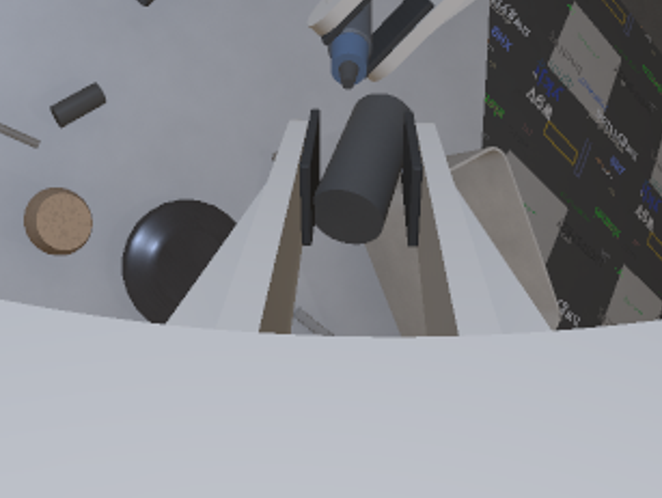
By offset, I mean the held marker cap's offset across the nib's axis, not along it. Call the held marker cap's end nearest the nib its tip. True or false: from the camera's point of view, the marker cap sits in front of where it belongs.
False
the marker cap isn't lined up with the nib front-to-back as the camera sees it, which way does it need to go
forward, toward the camera
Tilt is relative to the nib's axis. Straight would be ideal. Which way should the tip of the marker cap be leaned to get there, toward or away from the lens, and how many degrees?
Away from the lens, 5°
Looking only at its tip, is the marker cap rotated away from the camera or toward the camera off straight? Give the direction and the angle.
Toward the camera, 5°
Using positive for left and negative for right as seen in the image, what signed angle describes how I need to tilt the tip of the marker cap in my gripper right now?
14°
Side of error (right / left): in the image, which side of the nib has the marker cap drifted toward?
Right
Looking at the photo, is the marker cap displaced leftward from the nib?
No
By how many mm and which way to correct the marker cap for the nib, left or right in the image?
9.2 mm left
